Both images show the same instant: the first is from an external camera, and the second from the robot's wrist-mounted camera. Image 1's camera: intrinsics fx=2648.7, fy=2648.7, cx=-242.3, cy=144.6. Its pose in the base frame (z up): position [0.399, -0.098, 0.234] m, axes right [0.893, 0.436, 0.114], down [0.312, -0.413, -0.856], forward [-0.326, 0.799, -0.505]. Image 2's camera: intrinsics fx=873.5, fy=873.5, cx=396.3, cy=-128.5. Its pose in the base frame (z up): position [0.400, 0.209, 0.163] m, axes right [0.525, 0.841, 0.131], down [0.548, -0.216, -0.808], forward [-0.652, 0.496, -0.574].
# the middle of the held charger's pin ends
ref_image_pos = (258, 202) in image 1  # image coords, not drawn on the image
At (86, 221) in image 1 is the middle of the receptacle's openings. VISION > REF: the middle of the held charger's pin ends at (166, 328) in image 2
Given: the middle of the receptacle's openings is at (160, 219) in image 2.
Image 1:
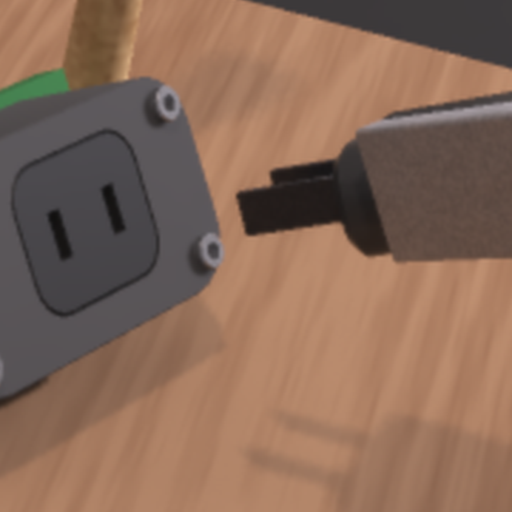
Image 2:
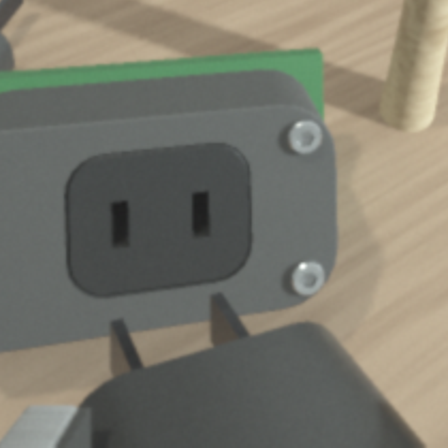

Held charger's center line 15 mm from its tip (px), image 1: (358, 186)
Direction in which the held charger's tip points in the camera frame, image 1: [-0.81, 0.16, 0.56]
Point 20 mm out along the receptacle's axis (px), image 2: (160, 279)
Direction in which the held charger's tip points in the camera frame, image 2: [-0.50, -0.06, 0.87]
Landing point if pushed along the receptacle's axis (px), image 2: (166, 224)
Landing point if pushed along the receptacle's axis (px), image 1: (92, 225)
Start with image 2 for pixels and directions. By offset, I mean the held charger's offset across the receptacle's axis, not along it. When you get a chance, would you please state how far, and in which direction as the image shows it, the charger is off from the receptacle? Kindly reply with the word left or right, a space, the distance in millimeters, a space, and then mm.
right 1 mm
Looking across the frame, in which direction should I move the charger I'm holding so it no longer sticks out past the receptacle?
To the left.
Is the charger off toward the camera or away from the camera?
away from the camera
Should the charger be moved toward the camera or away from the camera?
toward the camera
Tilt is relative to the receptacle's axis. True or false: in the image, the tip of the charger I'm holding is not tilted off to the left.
False
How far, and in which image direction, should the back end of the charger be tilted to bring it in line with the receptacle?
15° to the left
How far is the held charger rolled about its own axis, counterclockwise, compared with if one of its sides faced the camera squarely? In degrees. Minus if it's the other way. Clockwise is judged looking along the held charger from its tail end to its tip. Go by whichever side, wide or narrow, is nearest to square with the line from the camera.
-24
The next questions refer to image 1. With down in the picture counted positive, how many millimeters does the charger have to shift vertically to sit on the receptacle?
-1 mm
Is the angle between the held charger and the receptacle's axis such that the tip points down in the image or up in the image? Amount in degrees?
Down, 1°
